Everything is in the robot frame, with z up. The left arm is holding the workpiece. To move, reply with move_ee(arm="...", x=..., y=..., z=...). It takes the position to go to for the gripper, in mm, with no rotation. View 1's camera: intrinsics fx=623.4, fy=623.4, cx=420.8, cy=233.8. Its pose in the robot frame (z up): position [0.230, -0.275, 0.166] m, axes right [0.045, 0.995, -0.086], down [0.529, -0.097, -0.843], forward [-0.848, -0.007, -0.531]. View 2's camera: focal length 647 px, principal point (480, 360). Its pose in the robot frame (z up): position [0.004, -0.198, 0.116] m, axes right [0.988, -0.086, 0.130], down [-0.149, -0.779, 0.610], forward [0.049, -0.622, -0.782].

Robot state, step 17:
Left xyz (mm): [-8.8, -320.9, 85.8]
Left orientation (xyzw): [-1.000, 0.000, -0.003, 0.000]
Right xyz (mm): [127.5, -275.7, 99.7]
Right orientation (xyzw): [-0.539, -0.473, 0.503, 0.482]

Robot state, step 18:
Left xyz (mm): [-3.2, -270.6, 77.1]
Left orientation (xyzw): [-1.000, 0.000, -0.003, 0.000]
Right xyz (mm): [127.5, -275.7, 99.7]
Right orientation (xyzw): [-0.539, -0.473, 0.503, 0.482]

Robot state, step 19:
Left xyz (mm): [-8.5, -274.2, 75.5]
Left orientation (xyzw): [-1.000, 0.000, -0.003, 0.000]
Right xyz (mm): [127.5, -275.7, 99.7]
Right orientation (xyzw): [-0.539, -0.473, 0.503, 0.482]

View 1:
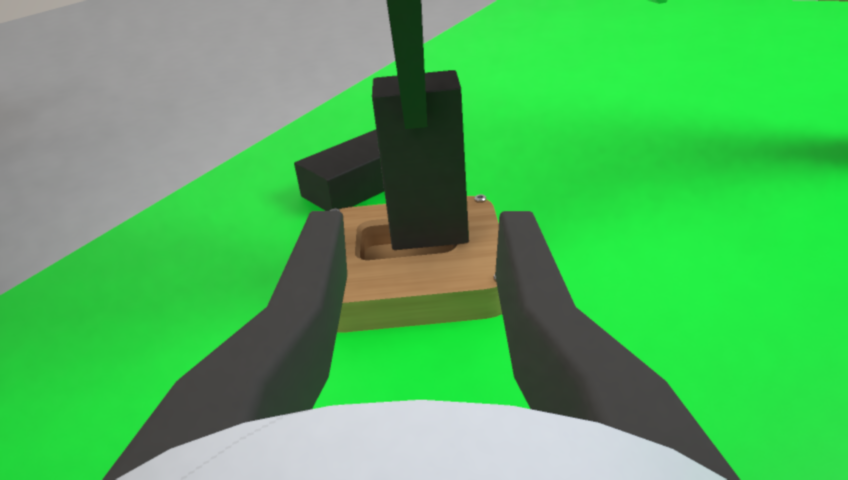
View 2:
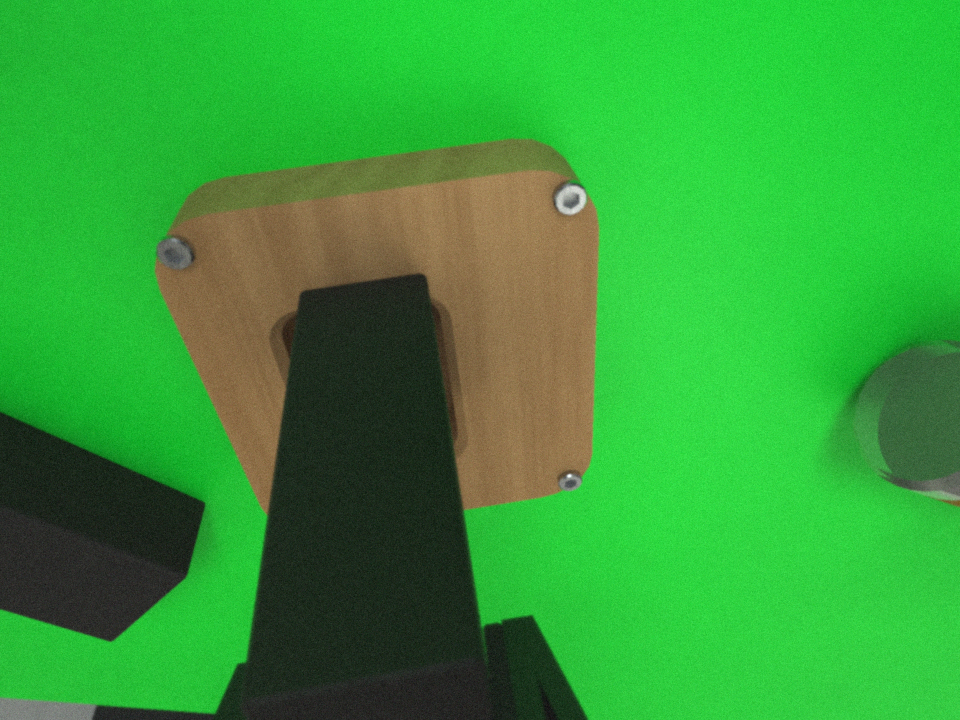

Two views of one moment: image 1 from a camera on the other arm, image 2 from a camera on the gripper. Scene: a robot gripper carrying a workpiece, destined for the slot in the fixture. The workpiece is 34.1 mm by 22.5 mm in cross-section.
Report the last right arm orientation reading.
[-0.539, -0.473, 0.503, 0.482]
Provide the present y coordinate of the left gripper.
-274.2
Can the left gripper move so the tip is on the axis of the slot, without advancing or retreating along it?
move_ee(arm="left", x=-11.0, y=-285.1, z=75.5)
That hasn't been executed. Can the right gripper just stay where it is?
move_ee(arm="right", x=127.5, y=-275.7, z=99.7)
